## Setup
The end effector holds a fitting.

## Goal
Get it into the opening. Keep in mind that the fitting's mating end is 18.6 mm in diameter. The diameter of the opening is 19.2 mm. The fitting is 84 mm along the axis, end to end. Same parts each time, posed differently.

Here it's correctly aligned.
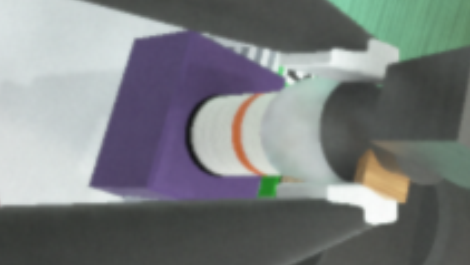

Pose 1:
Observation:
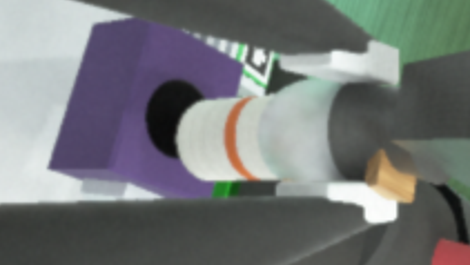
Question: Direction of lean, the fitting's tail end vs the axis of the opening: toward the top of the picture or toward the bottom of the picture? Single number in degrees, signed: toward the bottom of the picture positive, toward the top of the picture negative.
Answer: -1.2
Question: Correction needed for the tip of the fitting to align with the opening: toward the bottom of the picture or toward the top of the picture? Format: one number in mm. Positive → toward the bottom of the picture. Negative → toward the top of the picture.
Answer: -5
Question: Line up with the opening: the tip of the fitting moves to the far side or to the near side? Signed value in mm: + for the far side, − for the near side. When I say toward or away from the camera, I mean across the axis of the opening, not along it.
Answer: +3
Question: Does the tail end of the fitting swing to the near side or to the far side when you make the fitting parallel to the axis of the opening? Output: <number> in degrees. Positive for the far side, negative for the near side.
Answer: -3.9
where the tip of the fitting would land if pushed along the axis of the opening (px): (170, 141)
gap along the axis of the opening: 13 mm

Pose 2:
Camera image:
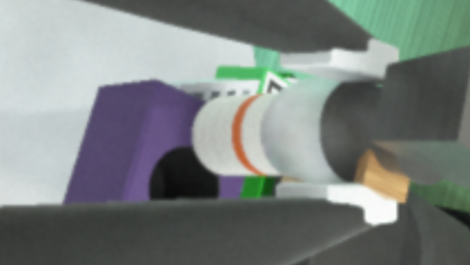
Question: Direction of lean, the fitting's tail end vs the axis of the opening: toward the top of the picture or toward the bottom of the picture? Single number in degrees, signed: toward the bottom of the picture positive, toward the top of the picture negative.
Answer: +0.6
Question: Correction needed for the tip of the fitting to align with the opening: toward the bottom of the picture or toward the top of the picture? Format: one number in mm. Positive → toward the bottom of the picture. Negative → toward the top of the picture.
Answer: +12
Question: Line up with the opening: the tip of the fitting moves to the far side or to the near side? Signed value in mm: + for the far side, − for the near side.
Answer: -9
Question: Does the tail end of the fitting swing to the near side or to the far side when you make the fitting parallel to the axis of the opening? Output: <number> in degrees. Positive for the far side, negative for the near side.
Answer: 0.0
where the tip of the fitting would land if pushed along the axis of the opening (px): (217, 135)
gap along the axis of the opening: 2 mm
